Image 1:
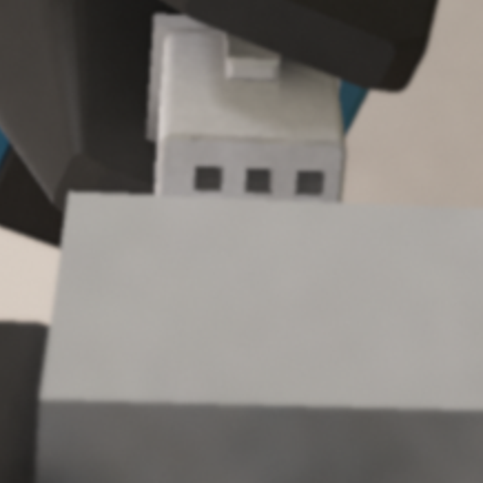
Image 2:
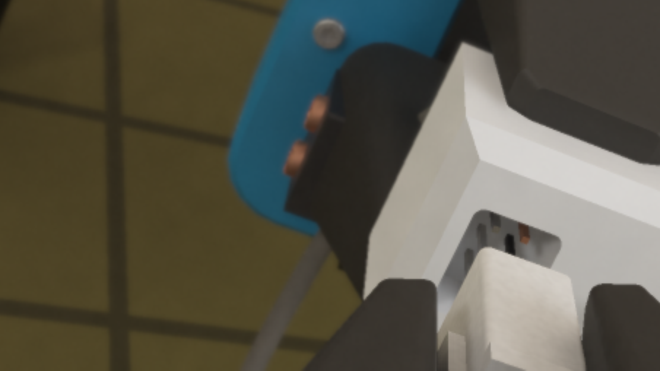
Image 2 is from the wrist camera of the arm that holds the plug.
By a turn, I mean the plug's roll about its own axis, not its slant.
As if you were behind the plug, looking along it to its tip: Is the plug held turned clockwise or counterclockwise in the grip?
Clockwise
